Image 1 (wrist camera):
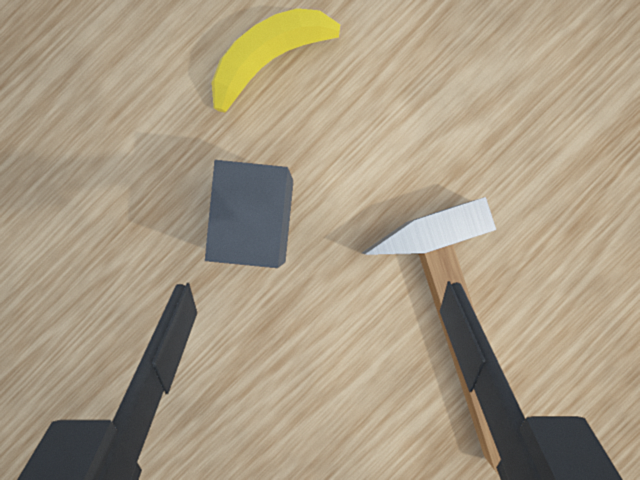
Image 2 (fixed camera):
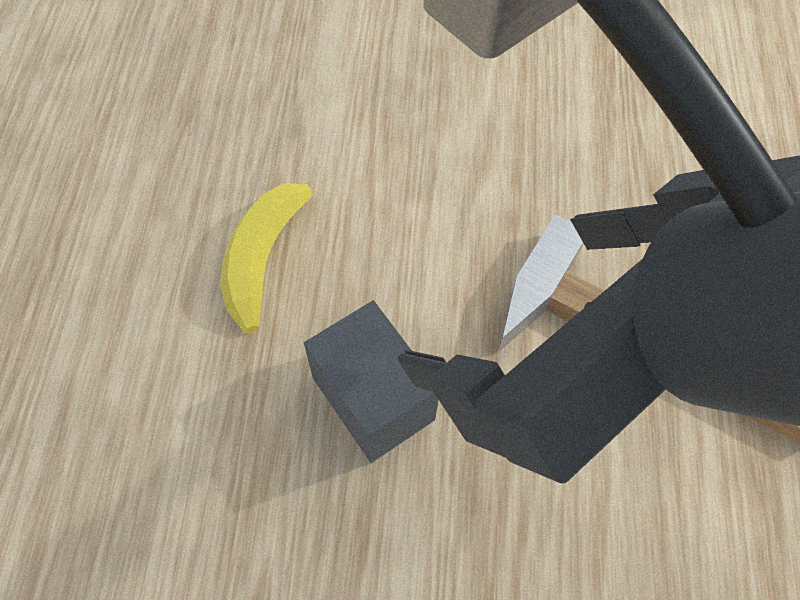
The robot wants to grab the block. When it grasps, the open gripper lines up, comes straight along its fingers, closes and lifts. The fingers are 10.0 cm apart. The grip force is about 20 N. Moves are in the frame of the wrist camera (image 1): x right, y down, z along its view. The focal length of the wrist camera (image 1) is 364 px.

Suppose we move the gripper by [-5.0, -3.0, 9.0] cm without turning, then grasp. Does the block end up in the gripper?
Yes

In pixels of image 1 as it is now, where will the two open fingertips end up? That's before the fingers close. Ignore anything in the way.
[165, 229] and [319, 229]

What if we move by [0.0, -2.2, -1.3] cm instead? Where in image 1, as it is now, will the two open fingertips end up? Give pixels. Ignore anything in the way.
[181, 243] and [454, 241]

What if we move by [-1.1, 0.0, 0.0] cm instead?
[165, 297] and [415, 295]

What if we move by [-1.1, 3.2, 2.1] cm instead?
[186, 360] and [404, 359]

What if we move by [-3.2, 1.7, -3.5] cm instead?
[49, 371] and [376, 369]
